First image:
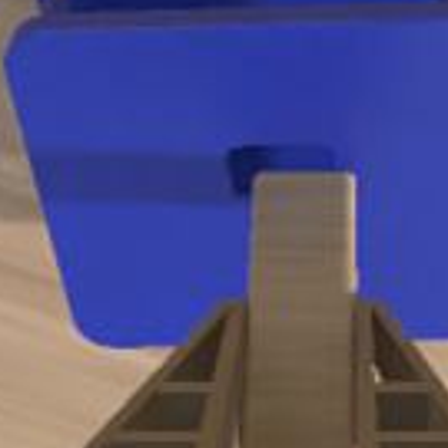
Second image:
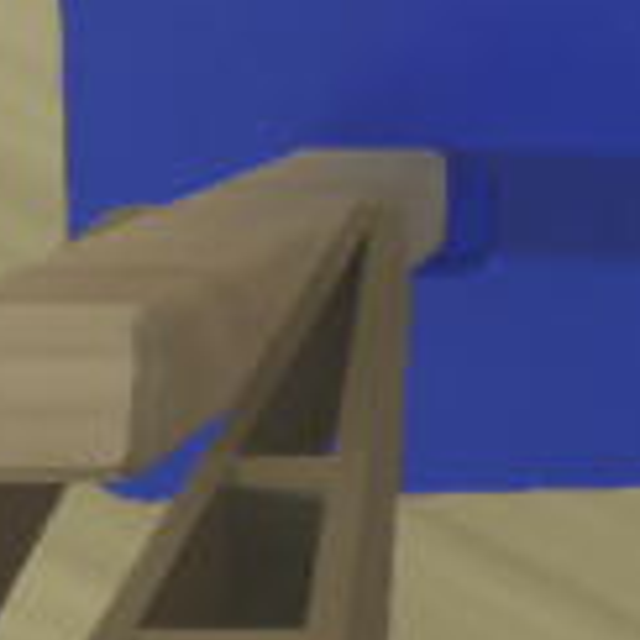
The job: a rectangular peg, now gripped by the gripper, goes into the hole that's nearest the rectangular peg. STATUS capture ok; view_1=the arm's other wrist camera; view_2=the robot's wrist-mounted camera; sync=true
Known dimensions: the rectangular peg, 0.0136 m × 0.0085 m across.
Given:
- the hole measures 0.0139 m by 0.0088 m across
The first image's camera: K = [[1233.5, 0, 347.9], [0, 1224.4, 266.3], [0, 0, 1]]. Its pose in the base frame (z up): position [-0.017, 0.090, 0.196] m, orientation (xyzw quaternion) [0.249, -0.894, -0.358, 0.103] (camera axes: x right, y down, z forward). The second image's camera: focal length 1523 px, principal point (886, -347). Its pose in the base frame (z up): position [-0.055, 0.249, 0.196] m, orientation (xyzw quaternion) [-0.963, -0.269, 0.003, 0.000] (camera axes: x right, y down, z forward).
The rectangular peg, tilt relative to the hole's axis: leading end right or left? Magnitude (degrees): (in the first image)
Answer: 0°
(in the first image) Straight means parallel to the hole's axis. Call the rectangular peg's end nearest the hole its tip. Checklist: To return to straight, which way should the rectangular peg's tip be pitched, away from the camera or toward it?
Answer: The tip should be pitched 9° away from the camera.
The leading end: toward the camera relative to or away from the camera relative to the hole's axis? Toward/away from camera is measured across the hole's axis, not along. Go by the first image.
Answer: away
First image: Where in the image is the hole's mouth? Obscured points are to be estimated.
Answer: (280, 172)
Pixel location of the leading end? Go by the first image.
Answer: (305, 187)
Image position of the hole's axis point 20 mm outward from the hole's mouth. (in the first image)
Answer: (274, 273)
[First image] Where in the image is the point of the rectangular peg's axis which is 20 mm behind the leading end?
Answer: (302, 305)
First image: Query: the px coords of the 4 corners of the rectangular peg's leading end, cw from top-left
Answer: (261, 171), (348, 171), (348, 202), (264, 202)
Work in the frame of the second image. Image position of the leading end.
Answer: (368, 199)
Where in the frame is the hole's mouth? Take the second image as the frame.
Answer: (411, 221)
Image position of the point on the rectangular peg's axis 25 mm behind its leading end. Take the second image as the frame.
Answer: (247, 267)
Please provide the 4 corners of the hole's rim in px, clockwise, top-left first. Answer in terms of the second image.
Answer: (329, 172), (491, 167), (494, 270), (332, 274)
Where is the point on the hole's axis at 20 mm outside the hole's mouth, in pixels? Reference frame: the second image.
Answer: (324, 323)
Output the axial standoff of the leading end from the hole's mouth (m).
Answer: 0.0007
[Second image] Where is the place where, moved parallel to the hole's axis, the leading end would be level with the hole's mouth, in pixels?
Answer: (371, 196)
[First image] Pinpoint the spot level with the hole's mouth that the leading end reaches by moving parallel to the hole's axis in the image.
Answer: (305, 184)
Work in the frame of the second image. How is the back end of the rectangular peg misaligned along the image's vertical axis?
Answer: Tilted up
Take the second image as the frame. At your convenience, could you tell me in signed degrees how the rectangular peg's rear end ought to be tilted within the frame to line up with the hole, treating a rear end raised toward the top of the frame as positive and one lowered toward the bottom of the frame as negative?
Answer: -9°
